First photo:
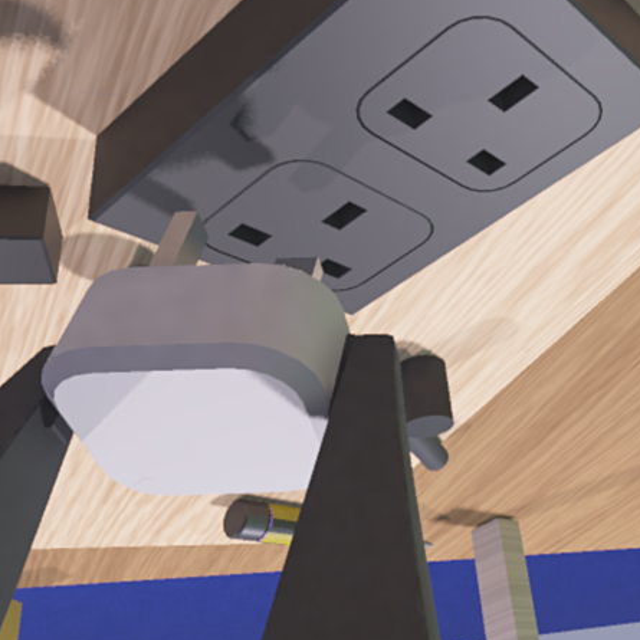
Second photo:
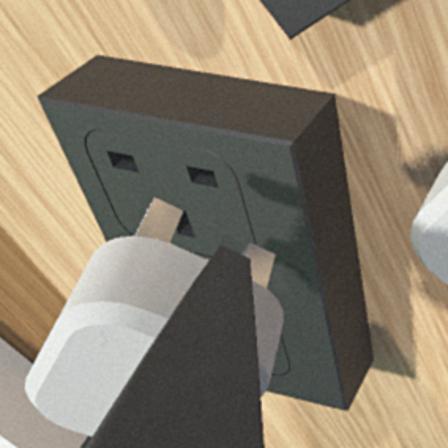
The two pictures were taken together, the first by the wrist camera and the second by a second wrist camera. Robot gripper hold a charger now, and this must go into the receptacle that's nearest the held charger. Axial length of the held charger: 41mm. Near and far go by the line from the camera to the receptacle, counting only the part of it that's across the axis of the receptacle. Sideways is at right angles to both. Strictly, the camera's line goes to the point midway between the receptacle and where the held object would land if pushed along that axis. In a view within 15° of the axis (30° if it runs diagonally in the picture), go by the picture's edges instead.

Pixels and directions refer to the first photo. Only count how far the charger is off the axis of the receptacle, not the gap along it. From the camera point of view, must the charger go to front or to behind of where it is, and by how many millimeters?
To behind, 11.1 mm
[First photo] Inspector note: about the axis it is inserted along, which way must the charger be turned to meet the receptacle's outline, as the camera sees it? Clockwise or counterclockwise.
counterclockwise
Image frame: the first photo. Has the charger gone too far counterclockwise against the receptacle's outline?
No
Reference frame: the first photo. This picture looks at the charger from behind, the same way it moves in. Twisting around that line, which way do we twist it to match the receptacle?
Counterclockwise.
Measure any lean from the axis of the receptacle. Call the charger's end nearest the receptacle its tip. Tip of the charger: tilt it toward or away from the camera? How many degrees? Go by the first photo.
Toward, 11.3°
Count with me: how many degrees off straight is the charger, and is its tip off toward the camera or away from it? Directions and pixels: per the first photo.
11.3 degrees, away from the camera.
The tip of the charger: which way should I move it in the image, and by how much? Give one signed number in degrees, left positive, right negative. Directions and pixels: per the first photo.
13.6°
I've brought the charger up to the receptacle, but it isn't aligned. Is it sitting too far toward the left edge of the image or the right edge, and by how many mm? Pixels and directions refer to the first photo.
The left edge, 11.9 mm
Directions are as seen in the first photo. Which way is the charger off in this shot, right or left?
It's off to the left.
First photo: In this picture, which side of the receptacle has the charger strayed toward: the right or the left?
It has strayed toward the left.
